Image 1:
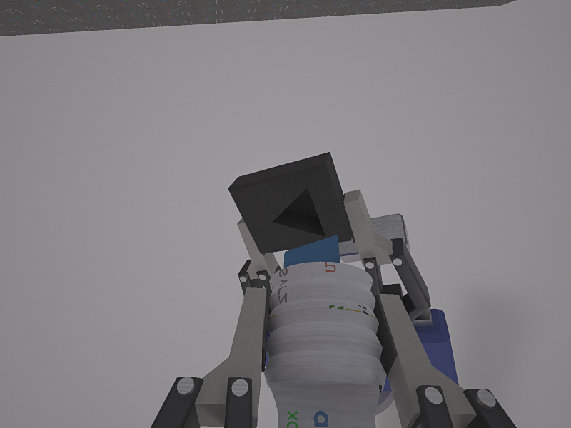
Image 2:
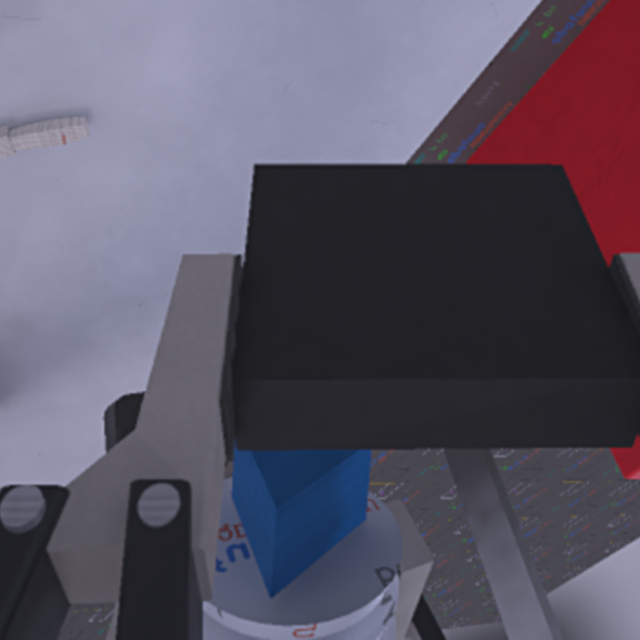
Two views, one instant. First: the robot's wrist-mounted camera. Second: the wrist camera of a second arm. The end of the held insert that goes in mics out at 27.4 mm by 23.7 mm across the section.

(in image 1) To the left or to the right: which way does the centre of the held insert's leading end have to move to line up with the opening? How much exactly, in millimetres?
left, 13 mm
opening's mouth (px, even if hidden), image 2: (375, 336)
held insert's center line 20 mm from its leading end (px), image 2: (288, 553)

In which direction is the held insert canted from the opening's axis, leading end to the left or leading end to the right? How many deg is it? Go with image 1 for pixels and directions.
left, 16°

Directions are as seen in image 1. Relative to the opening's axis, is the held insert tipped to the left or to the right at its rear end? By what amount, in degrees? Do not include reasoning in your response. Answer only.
right, 16°
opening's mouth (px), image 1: (301, 216)

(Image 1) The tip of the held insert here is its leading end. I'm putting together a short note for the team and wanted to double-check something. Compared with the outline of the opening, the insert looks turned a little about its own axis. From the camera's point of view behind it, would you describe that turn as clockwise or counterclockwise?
Clockwise

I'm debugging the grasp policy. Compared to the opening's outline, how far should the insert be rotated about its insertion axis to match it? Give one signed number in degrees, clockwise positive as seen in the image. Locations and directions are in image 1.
-19°
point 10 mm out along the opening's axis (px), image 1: (297, 226)
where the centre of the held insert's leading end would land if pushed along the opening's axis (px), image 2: (293, 353)
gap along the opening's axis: 29 mm

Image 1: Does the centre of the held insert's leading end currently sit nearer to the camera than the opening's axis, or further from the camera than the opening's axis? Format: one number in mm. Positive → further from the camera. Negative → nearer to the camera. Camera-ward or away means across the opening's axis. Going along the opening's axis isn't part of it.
-5

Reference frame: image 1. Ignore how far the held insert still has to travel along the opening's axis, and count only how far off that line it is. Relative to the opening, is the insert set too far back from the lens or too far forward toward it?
Too far forward toward the lens, 5 mm.
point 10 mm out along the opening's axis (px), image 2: (372, 374)
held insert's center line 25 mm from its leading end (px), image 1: (321, 304)

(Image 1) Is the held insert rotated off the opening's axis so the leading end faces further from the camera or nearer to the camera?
nearer

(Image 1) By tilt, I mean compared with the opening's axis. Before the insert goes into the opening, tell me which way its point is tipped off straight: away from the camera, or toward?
Toward
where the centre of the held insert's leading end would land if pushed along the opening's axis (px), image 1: (327, 217)
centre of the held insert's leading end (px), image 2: (294, 456)
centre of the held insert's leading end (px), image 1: (318, 250)

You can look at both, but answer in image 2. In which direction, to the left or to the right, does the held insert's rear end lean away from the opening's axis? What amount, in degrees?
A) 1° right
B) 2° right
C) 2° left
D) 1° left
C

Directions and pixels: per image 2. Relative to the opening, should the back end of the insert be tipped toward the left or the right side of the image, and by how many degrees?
Toward the right side, 2 degrees

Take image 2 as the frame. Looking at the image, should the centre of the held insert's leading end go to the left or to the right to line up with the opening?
right

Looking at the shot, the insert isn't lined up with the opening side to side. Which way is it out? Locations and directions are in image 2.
Left
